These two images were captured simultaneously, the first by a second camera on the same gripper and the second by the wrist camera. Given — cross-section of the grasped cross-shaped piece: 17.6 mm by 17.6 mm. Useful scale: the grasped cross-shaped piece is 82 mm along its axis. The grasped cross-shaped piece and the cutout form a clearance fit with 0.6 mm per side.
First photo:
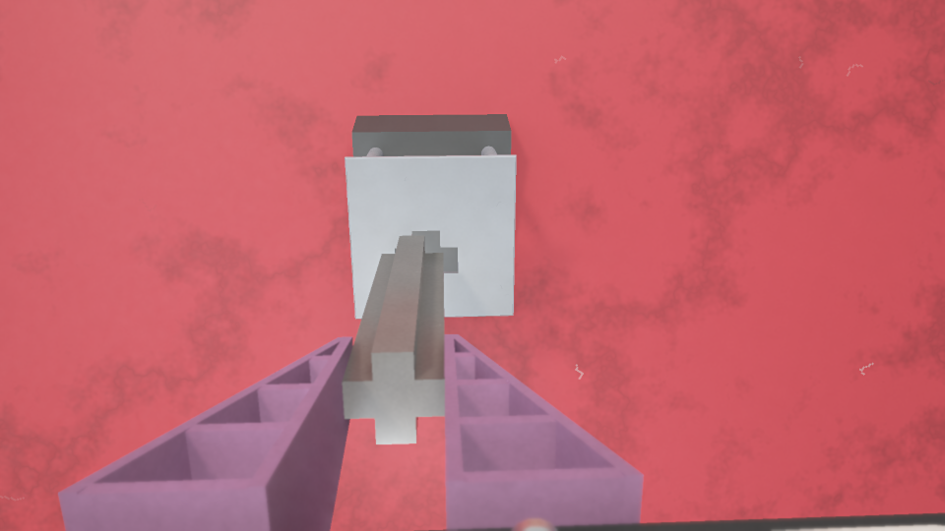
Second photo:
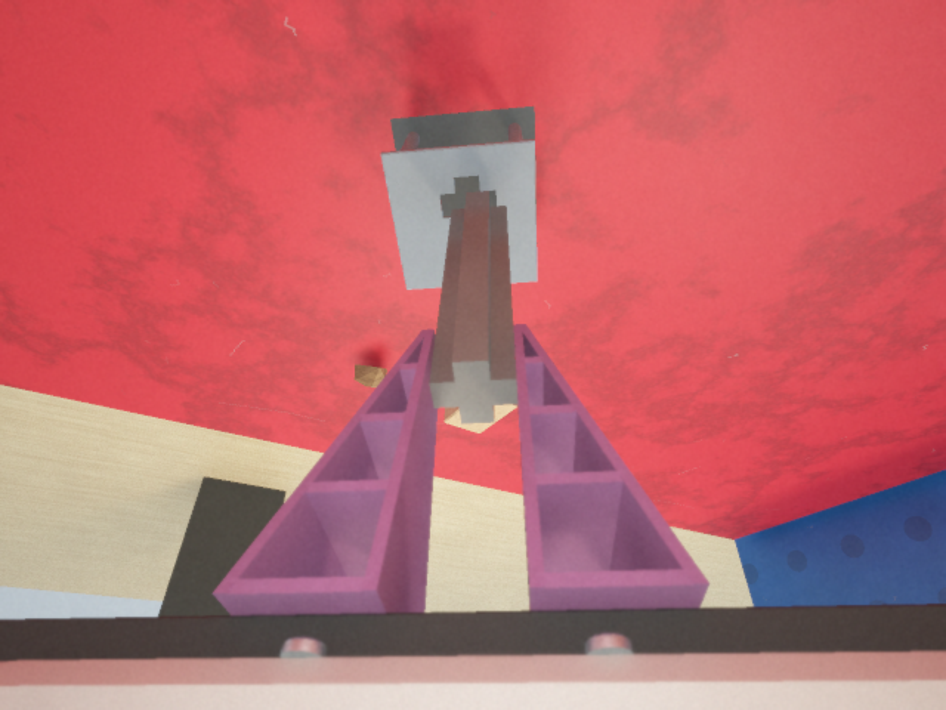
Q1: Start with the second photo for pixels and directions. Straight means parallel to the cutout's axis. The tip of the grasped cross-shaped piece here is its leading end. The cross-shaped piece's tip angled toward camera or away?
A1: toward
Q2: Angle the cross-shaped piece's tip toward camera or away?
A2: away
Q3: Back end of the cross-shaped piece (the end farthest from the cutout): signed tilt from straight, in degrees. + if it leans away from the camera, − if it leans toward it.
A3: 3°
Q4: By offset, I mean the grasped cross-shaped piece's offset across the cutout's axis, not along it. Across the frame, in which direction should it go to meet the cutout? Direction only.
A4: left
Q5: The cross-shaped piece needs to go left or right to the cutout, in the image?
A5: Left
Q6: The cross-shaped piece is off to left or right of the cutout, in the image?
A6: Right
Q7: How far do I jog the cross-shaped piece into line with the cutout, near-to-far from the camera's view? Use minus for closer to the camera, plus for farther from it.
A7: -0.9 mm
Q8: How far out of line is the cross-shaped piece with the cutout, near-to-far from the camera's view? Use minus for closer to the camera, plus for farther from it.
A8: +0.9 mm
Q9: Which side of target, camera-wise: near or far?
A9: Far.
